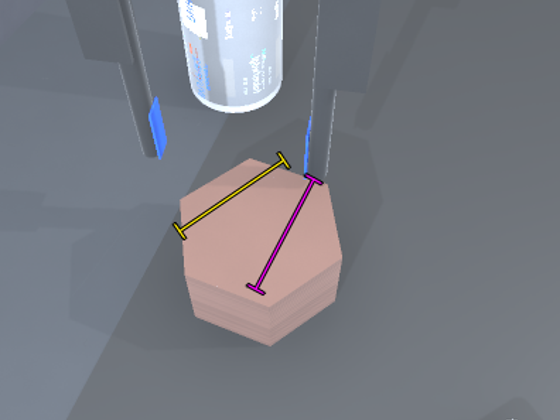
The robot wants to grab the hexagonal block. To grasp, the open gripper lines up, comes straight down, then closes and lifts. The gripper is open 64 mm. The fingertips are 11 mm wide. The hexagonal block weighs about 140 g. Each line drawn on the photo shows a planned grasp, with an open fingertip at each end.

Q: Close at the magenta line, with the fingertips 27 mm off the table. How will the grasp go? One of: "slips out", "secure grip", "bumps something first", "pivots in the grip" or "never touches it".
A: bumps something first
